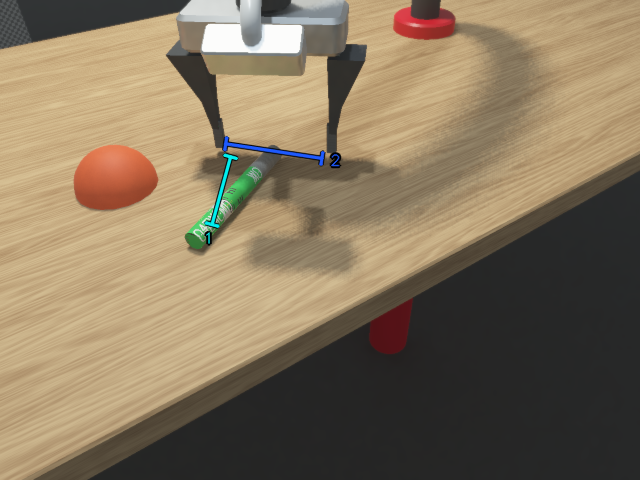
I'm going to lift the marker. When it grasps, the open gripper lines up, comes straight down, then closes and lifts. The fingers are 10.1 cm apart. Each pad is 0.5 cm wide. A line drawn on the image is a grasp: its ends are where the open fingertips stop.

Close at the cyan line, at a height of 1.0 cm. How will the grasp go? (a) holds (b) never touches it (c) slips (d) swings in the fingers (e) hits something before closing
e
